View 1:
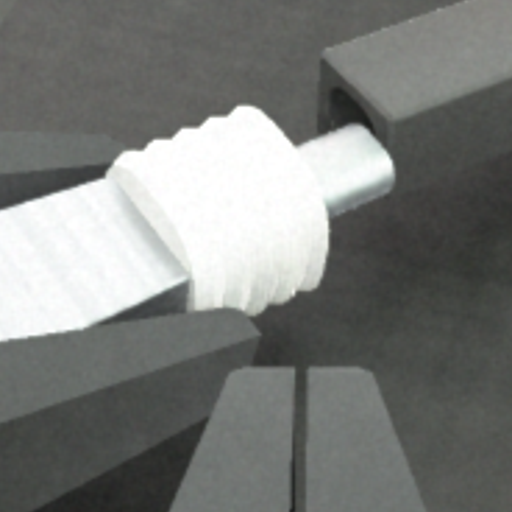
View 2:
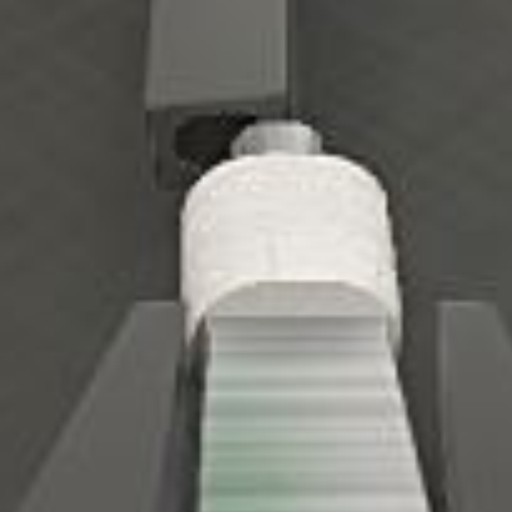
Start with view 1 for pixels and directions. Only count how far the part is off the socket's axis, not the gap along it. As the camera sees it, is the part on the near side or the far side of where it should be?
the near side
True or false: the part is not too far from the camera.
True
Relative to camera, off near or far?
Near
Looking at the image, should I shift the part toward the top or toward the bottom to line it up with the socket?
Shift it toward the top of the image.
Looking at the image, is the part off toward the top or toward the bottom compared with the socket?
It's off toward the bottom of the image.
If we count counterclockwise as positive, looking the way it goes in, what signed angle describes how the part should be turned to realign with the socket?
10°
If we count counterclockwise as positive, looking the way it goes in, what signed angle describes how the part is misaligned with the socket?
-10°
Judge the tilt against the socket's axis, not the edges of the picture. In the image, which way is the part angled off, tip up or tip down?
Tip up
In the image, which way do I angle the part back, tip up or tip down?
Tip down
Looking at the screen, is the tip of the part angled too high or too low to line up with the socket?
Too high
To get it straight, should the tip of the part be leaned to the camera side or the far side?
Lean it 2° to the camera side.
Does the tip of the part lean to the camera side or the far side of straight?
It leans to the far side, by 2°.
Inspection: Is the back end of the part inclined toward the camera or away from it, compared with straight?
The back end is inclined 2° toward the camera.
